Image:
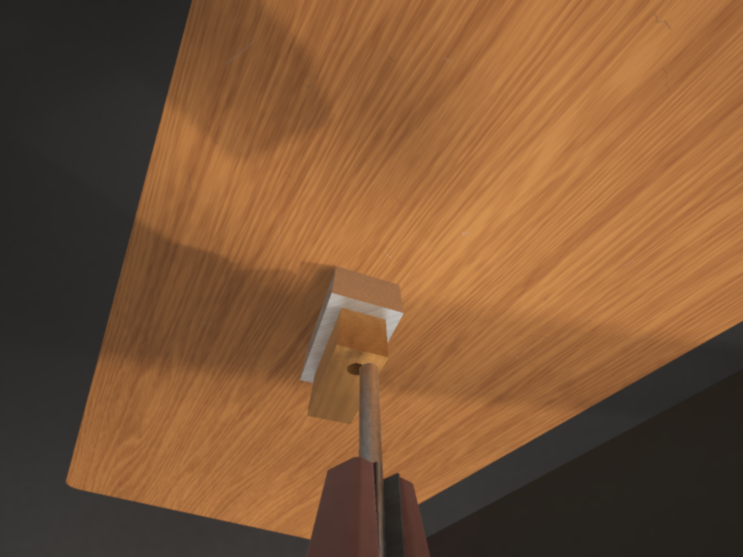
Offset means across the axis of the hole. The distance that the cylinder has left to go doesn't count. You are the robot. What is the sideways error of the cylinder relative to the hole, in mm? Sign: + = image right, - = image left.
+4.1 mm

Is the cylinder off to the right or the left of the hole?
It's off to the right.

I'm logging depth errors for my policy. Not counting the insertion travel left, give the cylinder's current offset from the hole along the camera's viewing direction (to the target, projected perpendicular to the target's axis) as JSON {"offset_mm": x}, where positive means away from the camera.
{"offset_mm": -8.5}

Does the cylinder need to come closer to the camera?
No.

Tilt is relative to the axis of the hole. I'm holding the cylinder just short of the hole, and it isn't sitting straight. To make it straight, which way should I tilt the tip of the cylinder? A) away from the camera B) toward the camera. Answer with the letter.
A
